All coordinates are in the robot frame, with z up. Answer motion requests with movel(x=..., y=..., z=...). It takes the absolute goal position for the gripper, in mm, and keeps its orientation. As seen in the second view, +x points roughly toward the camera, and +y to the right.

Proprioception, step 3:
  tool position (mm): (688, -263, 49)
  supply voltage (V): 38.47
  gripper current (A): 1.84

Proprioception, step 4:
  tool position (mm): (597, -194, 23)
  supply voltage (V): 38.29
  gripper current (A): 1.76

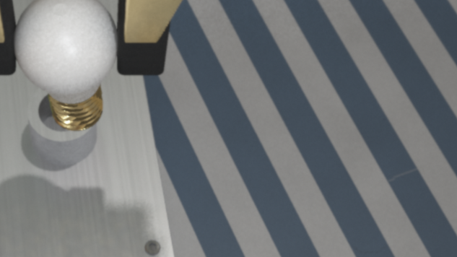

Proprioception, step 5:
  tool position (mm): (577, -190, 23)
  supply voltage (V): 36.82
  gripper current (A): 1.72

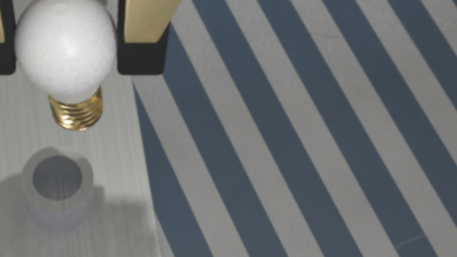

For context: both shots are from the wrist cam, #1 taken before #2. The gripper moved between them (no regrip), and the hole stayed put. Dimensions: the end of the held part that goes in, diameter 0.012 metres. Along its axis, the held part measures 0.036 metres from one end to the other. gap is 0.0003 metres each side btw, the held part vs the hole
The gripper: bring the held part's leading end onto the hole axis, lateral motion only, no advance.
movel(x=580, y=-196, z=23)
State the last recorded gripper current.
1.72 A
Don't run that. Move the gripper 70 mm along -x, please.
movel(x=507, y=-190, z=23)
